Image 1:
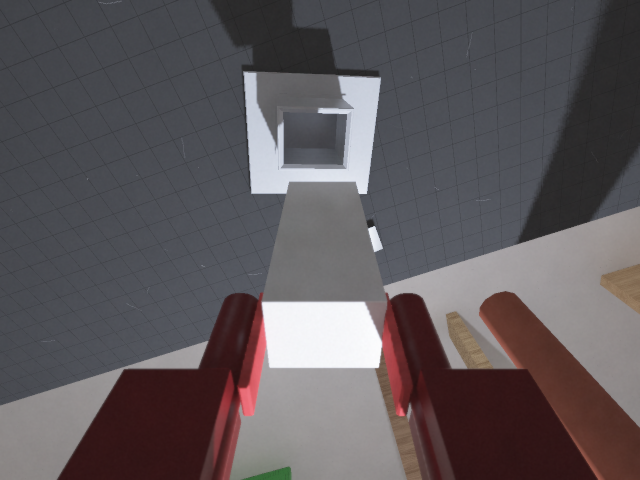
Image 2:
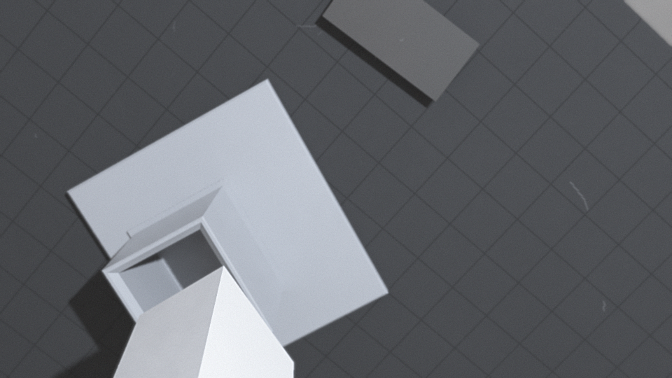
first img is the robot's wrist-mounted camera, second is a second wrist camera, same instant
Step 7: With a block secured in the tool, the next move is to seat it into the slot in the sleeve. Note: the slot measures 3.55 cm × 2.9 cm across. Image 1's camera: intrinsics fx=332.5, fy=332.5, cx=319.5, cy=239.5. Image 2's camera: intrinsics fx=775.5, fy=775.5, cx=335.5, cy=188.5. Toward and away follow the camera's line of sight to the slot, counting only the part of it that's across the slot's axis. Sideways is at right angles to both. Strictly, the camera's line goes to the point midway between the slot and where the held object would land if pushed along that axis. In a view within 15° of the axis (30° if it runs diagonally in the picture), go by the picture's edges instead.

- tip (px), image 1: (322, 205)
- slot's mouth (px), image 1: (314, 140)
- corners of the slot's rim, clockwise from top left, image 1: (283, 112), (347, 114), (343, 165), (283, 165)
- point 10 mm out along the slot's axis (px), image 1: (316, 144)
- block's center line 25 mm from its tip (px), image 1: (322, 230)
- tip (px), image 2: (217, 338)
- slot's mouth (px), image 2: (188, 302)
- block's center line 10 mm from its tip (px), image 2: (213, 360)
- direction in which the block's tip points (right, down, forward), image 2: [-0.05, -0.31, 0.95]
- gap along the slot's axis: 0.0473 m
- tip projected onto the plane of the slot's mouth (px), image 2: (242, 272)
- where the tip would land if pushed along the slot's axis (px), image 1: (314, 173)
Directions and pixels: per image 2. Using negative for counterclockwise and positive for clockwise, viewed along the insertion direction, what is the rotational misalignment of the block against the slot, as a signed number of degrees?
-2.5°
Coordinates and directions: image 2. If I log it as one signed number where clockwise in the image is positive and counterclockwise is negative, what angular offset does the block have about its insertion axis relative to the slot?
-2.5°
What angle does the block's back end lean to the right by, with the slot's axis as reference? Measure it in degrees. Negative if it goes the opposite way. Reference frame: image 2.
4.7
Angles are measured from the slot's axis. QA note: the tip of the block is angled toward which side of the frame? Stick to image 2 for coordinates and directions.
Left
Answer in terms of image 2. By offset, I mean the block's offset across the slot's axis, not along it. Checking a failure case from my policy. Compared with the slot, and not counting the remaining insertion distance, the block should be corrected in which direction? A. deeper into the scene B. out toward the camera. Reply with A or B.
A
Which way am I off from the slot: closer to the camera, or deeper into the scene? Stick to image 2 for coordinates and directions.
Closer to the camera.
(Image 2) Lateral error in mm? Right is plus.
11.2 mm
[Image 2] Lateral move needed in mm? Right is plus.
-11.2 mm
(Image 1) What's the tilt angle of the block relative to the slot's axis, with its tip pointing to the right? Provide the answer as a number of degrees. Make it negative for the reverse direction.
5.4
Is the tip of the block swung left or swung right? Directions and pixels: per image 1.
It's swung right.
